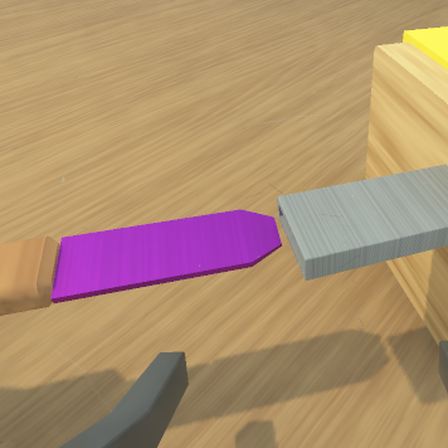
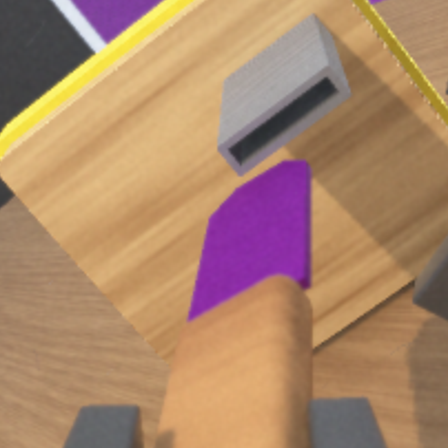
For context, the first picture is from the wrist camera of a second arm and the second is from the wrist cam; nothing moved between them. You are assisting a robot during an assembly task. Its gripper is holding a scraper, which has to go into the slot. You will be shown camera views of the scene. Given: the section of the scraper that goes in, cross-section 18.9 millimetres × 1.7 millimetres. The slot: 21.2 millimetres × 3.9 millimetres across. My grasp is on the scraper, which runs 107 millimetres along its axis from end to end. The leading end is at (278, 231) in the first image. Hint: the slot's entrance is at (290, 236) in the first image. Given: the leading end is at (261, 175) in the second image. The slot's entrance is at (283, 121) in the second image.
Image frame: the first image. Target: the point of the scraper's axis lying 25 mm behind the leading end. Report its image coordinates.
(175, 248)
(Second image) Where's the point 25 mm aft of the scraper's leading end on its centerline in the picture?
(255, 235)
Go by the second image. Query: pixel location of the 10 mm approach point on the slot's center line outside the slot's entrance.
(285, 138)
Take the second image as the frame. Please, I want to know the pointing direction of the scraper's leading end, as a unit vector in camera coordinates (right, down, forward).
[0.02, -0.31, 0.95]
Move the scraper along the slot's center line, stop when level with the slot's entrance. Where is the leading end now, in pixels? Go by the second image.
(261, 173)
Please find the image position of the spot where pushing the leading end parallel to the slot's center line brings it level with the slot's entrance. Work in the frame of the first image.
(282, 230)
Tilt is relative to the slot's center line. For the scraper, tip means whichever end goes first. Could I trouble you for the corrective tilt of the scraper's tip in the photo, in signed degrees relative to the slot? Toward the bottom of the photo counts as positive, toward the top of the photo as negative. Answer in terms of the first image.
-2.4°
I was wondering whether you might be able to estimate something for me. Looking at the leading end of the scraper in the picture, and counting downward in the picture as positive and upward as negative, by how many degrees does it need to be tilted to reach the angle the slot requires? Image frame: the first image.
-2.4°
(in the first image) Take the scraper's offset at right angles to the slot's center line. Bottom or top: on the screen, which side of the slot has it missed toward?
top
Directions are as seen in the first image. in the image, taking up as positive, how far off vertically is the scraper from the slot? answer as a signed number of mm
+1.8 mm
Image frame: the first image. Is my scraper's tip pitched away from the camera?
No.
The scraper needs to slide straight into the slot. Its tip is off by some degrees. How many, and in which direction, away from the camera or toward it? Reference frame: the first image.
2.8 degrees, toward the camera.
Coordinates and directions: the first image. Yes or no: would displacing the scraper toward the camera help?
Yes
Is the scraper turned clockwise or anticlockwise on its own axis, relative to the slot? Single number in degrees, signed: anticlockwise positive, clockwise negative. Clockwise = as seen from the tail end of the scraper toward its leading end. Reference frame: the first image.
-4.6
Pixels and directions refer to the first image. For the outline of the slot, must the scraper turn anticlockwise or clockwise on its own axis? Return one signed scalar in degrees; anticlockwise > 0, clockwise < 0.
4.6
